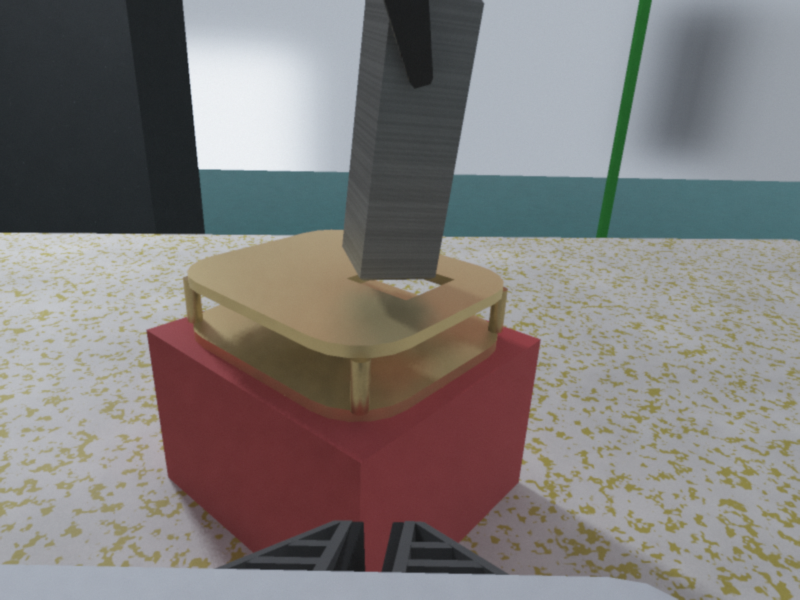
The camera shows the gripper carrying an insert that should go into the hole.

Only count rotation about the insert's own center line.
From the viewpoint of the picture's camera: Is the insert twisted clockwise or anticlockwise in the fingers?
anticlockwise
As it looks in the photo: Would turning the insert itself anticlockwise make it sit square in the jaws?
no
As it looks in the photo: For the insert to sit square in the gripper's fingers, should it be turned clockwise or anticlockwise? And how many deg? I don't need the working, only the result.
clockwise, 6°
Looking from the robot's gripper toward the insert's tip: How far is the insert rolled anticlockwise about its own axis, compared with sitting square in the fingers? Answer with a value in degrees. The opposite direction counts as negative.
+6
